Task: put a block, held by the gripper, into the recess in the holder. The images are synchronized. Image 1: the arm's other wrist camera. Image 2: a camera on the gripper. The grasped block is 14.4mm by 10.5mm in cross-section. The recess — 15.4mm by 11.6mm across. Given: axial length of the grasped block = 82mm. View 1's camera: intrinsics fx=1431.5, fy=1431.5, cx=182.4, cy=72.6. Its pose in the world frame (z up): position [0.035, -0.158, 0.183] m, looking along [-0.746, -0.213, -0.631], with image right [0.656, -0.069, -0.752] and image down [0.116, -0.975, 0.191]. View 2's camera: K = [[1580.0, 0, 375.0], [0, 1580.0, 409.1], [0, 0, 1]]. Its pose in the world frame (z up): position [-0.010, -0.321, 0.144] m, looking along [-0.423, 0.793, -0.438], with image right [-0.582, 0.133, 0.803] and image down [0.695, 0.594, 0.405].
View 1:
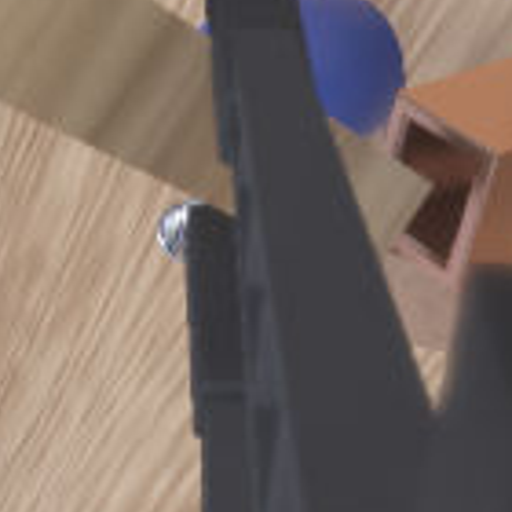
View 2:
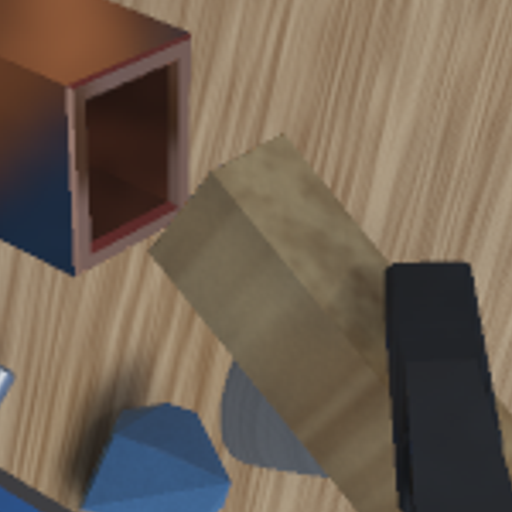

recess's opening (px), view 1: [424, 192]
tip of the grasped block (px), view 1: [370, 212]
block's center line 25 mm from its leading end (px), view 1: [272, 155]
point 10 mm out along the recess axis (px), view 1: [372, 211]
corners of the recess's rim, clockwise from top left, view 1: [405, 120], [474, 163], [443, 264], [378, 218]
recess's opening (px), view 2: [135, 156]
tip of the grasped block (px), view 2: [214, 192]
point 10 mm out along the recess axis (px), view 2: [211, 191]
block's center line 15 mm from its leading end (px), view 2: [311, 312]
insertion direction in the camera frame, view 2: [-0.80, -0.41, 0.44]
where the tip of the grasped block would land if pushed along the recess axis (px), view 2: [135, 156]
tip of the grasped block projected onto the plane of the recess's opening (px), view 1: [424, 192]
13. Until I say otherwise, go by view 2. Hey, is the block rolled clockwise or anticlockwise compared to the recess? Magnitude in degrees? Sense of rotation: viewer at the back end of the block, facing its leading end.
0°
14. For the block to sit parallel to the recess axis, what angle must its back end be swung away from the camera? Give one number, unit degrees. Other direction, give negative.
-22
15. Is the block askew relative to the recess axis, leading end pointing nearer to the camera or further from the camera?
nearer
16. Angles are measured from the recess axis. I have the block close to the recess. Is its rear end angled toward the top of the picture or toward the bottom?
Bottom
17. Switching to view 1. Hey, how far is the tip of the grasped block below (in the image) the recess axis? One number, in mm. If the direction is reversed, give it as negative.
0.0
